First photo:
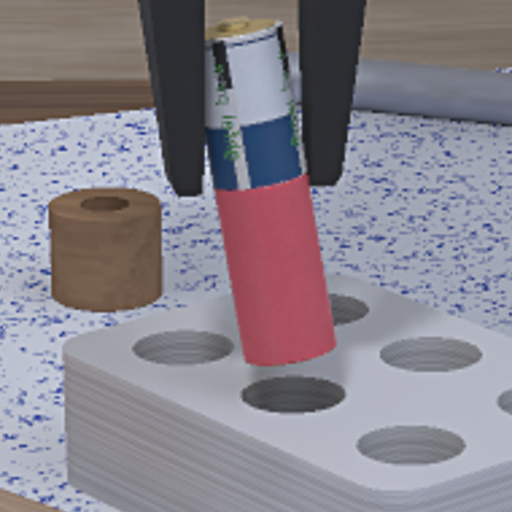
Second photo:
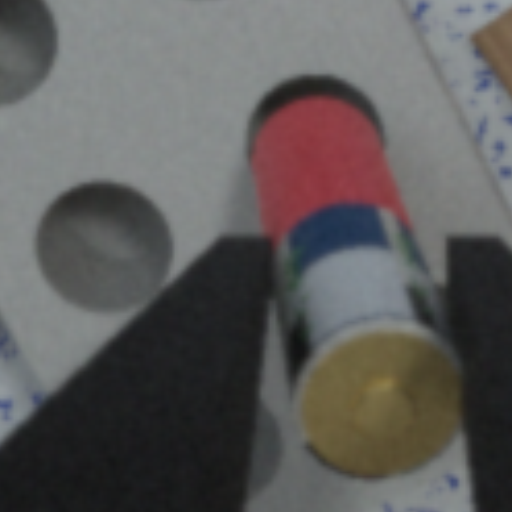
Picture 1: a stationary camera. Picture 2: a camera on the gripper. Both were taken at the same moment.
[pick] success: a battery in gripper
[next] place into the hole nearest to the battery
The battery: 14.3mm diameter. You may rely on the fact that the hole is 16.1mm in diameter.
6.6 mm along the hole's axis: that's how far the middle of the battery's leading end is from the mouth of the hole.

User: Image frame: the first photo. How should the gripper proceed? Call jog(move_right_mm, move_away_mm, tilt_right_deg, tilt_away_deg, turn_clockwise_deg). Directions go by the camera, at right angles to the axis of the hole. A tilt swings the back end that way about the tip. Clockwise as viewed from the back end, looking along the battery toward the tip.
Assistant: jog(0.3, 0.1, 9, -6, 0)
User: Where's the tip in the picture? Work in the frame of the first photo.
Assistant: (290, 354)
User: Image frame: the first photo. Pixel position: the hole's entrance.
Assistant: (293, 394)
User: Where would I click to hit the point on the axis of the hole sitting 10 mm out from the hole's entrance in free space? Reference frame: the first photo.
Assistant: (292, 332)
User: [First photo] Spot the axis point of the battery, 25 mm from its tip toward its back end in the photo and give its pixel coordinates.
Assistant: (262, 193)
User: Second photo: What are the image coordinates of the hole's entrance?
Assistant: (315, 143)
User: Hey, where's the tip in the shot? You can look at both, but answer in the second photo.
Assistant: (316, 157)
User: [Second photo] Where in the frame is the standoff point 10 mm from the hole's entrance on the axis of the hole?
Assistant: (312, 166)
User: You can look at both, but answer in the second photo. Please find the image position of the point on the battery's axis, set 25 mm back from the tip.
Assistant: (344, 260)
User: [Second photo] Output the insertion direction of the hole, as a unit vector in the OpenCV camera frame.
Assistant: [0.00, -0.20, 0.98]
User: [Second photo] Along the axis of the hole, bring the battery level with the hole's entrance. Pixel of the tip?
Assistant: (318, 142)
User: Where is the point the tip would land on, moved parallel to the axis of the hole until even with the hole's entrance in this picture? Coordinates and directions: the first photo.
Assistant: (291, 395)
